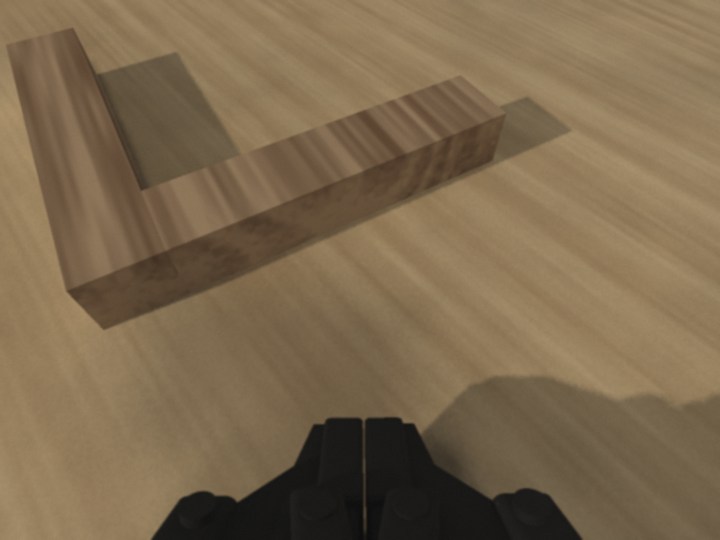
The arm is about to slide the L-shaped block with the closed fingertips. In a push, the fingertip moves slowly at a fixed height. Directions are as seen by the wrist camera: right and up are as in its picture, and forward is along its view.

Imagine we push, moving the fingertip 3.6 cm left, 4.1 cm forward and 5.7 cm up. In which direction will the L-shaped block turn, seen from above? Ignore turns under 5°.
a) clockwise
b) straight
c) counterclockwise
b

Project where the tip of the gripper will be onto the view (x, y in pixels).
[224, 182]
